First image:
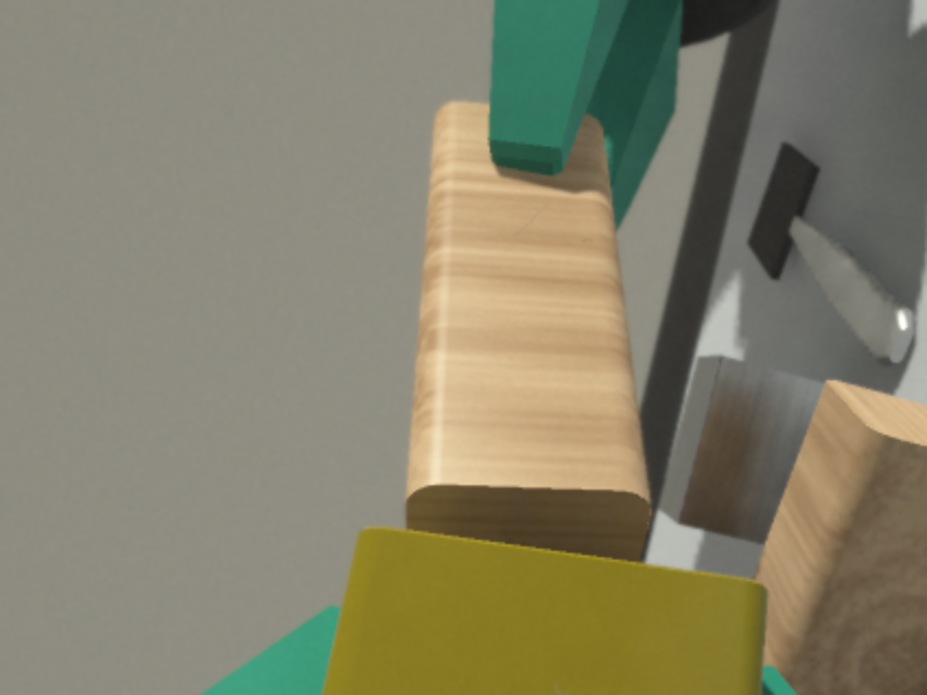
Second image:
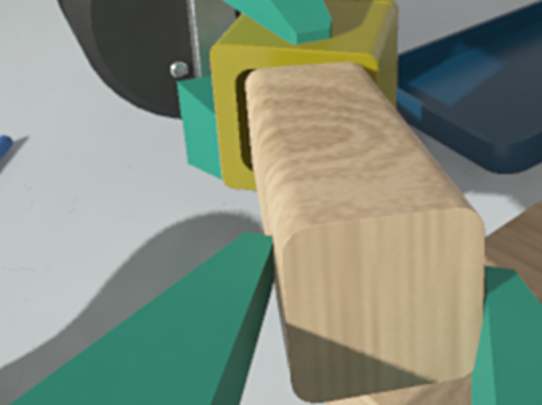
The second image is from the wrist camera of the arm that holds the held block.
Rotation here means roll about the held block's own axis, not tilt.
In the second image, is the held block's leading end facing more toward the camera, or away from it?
Away
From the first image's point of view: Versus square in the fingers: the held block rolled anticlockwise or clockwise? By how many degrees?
Clockwise, 9 degrees
